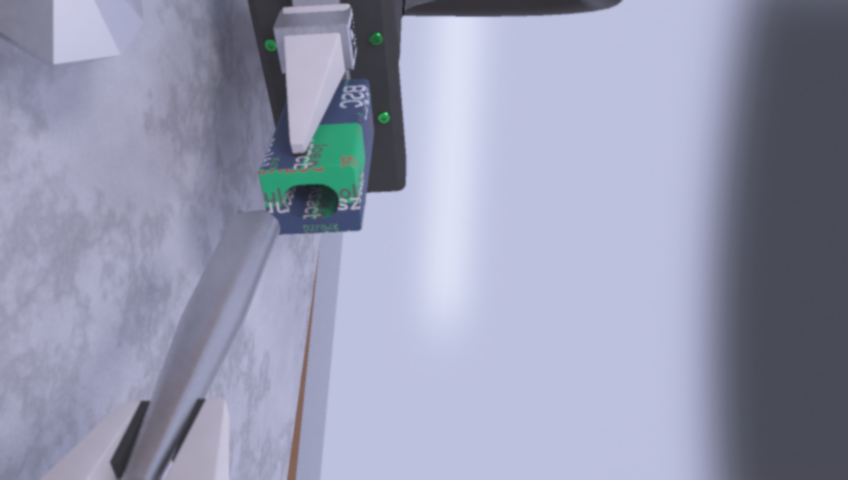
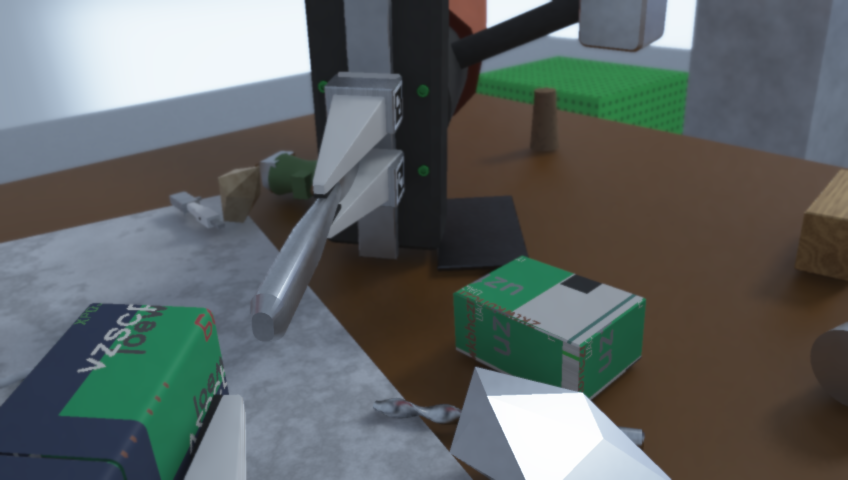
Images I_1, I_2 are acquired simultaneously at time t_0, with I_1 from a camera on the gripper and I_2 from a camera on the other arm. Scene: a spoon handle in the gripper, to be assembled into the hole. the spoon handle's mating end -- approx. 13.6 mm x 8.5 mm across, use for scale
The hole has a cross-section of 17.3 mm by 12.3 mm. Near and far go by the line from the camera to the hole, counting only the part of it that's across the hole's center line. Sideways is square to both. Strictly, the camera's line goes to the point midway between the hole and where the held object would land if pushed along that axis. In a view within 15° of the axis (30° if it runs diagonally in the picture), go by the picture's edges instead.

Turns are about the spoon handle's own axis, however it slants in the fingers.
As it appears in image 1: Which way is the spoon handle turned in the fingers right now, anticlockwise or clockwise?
anticlockwise
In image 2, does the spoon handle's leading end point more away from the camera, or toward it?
toward
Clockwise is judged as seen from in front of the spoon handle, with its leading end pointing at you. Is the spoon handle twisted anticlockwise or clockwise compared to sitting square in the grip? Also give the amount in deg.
3 degrees clockwise
